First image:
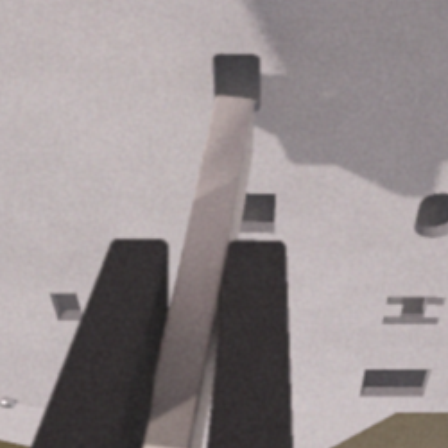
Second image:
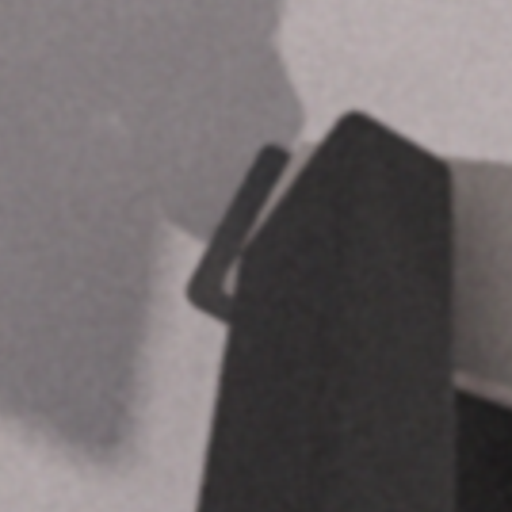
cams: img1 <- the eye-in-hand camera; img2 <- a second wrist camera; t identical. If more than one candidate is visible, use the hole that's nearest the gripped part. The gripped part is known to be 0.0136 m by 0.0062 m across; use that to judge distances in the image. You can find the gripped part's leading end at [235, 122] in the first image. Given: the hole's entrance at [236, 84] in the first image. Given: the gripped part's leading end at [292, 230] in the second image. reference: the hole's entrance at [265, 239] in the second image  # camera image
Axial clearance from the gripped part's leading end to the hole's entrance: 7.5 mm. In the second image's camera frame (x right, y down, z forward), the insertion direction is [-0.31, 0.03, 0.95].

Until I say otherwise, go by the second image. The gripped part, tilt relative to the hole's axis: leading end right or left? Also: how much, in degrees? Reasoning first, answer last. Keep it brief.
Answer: Leading end at [292, 230]
30 mm back along its center line: [442, 265]
If it were straight, that would be at [404, 234]
The difference has a component of 39.2 px right
At about 14.52 px/mm, that's 39.2 / 14.52 = 2.7 mm
Its tail end leans asin(2.7 / 30) = 5° that way, so its leading end points left
Final answer: left, 5 degrees
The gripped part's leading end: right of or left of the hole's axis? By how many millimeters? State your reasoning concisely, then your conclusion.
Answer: Leading end at [292, 230], hole at [265, 239]
Gap along the axis ≈ 7.5 mm
Pushed straight in, it lands at [270, 229]
Its miss has a component of 5.4 px right
Scale that way ≈ 11.77 px/mm
Offset = 5.4 / 11.77 = 0.5 mm
Final answer: right, 0.5 mm
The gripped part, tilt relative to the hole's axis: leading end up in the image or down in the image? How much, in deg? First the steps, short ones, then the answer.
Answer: Leading end at [292, 230]
30 mm back along its center line: [442, 265]
If it were straight, that would be at [404, 234]
The difference has a component of 31.9 px down in the image
At about 15.27 px/mm, that's 31.9 / 15.27 = 2.1 mm
Its tail end leans asin(2.1 / 30) = 4° that way, so its leading end points up in the image
Final answer: up, 4 degrees
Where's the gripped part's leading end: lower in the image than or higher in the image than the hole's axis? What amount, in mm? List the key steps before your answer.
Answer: Leading end at [292, 230], hole at [265, 239]
Gap along the axis ≈ 7.5 mm
Pushed straight in, it lands at [270, 229]
Its miss has a component of 9.9 px up in the image
Scale that way ≈ 12.06 px/mm
Offset = 9.9 / 12.06 = 0.8 mm
Final answer: higher, 0.8 mm
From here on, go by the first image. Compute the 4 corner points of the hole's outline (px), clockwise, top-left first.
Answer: [211, 53], [261, 53], [260, 112], [214, 112]
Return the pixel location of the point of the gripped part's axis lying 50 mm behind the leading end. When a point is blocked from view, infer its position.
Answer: [176, 425]
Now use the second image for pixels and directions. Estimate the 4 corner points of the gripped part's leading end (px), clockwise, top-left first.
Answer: [301, 136], [364, 175], [283, 324], [218, 287]
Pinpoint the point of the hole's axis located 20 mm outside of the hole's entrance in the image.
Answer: [327, 243]
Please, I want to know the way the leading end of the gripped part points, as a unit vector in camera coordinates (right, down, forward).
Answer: [-0.40, -0.04, 0.92]
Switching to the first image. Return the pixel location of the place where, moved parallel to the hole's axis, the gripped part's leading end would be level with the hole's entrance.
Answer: [236, 87]
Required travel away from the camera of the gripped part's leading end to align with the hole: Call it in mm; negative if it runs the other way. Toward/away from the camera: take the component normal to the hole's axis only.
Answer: -0.9
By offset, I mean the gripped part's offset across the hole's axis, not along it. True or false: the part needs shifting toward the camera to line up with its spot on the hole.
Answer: True
